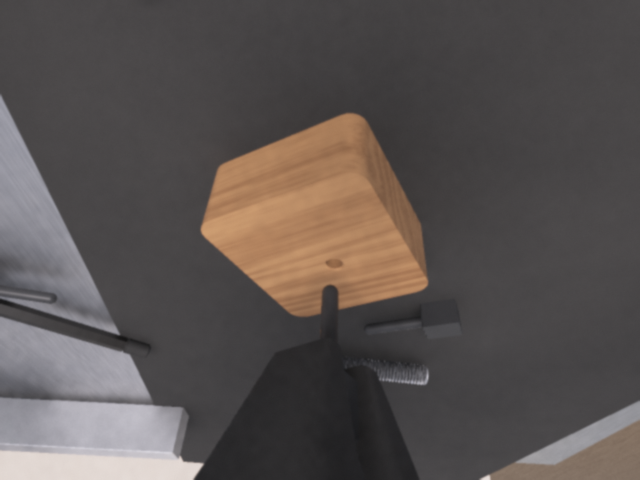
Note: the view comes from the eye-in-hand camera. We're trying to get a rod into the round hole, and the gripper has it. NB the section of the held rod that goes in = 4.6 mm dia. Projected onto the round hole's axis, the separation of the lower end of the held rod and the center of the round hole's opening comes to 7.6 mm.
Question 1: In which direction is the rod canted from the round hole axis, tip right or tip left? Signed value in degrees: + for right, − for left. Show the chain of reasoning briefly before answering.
Tip at (330, 286)
10 mm back along its center line: (329, 318)
If it were straight, that would be at (329, 318)
The difference has a component of 0.4 px right
At about 3.82 px/mm, that's 0.4 / 3.82 = 0.1 mm
Its tail end leans asin(0.1 / 10) = 1° that way, so its tip points left
Final answer: -1
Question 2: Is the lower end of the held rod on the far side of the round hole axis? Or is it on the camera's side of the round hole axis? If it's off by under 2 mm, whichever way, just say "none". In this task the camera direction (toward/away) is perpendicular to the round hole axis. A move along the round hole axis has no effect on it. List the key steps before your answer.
Tip at (330, 286), round hole at (334, 264)
Gap along the axis ≈ 7.6 mm
Pushed straight in, it lands at (331, 263)
Its miss has a component of 0.9 px towards the camera
Scale that way ≈ 2.05 px/mm
Offset = 0.9 / 2.05 = 0.4 mm
Final answer: none
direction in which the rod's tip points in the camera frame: [0.03, -0.78, 0.62]
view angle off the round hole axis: 54°
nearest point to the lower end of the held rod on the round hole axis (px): (333, 287)
